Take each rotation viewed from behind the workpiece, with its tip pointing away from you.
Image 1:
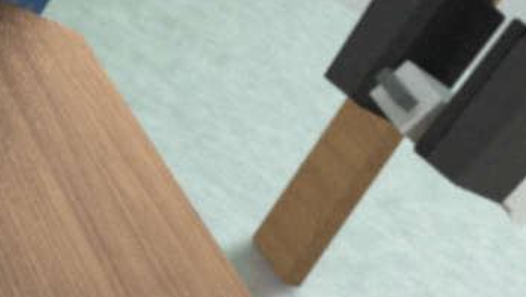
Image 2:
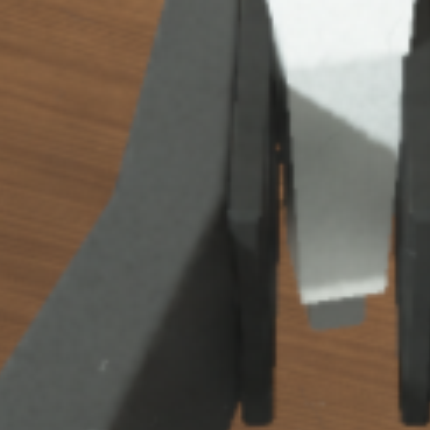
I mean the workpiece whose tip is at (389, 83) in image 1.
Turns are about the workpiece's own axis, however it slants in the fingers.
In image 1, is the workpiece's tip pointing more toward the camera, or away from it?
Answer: toward
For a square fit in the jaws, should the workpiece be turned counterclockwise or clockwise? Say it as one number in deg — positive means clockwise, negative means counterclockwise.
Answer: 11
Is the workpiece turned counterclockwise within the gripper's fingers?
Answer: yes
